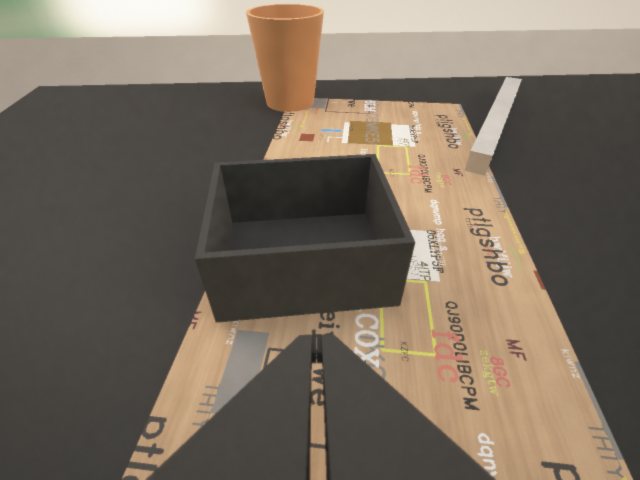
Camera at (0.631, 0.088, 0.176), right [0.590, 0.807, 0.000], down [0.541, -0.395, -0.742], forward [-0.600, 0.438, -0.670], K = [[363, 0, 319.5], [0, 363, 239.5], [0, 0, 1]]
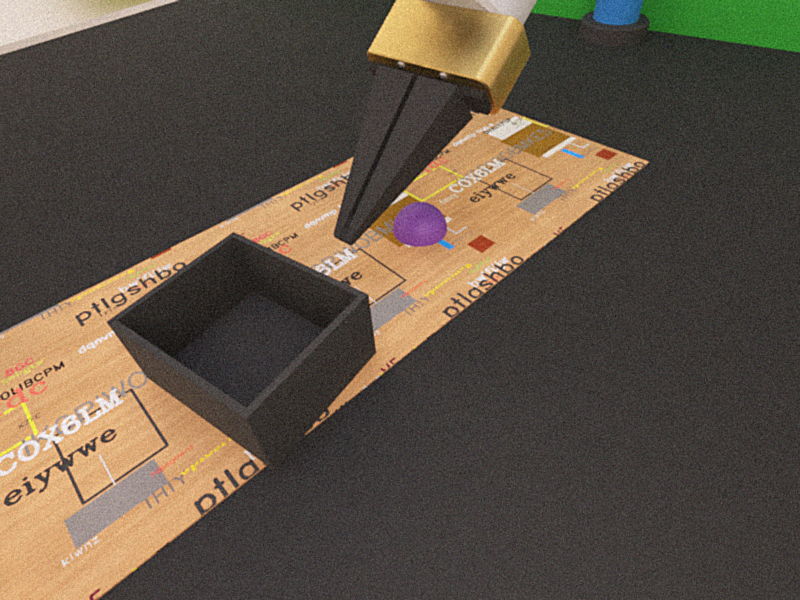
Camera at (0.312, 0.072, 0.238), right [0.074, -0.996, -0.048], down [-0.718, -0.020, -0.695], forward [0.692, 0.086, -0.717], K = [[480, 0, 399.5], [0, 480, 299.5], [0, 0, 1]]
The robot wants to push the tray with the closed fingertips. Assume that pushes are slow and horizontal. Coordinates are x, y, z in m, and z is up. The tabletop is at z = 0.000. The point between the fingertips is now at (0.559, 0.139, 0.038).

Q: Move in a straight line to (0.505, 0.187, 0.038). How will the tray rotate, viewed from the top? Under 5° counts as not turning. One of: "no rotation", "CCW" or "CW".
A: CCW

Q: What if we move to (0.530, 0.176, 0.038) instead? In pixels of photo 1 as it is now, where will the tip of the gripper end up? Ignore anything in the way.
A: (341, 264)

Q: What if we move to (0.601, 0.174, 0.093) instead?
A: (488, 276)

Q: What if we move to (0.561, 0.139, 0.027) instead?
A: (319, 355)

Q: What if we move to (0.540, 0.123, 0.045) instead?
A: (260, 317)

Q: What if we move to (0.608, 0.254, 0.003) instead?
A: (534, 329)
